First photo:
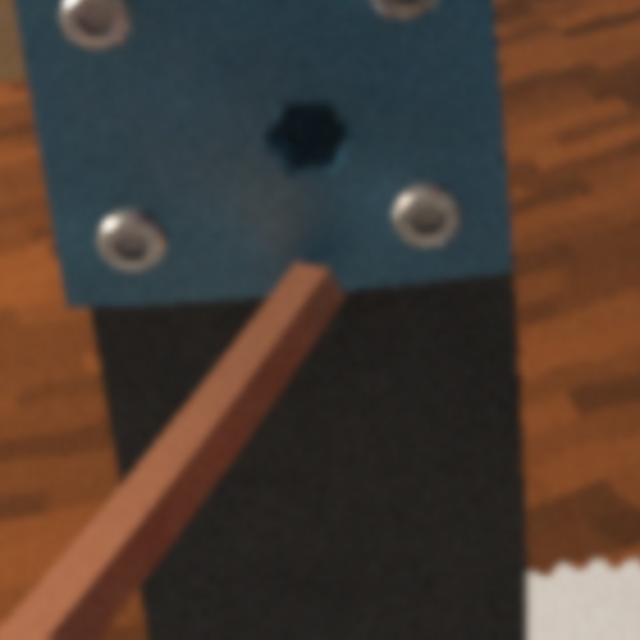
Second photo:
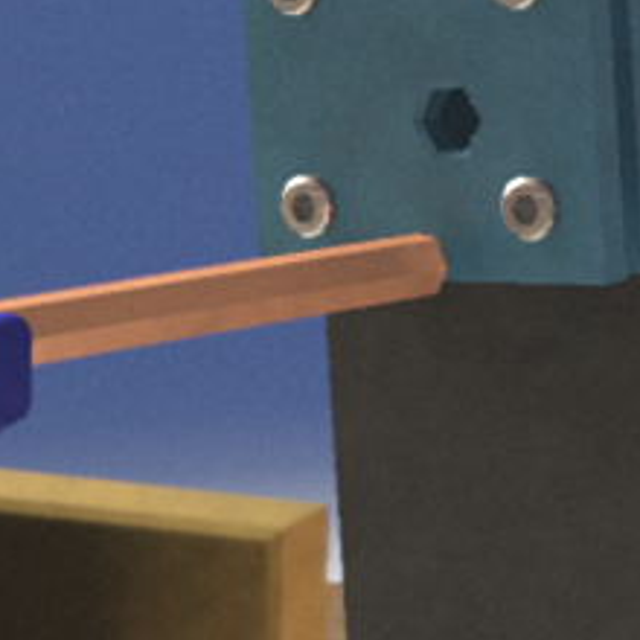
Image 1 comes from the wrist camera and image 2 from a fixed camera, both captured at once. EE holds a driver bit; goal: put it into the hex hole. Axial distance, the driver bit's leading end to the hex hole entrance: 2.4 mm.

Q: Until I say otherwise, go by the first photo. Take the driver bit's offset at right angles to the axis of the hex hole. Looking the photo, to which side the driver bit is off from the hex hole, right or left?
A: Right
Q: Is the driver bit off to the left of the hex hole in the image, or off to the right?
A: It's off to the right.
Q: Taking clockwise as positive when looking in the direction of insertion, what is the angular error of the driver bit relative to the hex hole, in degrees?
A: 5°
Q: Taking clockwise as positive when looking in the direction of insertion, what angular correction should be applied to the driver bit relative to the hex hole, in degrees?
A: -5°
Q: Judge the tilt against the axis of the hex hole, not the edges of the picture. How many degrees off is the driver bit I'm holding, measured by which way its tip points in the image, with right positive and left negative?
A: 18°
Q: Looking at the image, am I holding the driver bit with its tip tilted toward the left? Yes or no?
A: No
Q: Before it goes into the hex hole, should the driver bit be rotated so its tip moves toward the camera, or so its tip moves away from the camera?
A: It should be rotated so its tip moves away from the camera.
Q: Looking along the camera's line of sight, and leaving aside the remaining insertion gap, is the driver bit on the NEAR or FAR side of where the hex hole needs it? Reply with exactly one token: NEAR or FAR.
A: FAR
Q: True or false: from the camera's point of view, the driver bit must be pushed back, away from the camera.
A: False
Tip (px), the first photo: (313, 288)
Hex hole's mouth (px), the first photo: (308, 139)
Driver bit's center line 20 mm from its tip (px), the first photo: (188, 458)
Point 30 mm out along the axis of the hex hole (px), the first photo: (286, 387)
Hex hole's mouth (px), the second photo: (446, 120)
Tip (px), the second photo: (430, 263)
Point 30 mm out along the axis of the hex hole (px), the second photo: (189, 169)
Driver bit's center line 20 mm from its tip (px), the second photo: (199, 302)
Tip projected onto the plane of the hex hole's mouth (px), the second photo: (448, 258)
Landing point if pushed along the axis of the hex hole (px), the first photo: (314, 272)
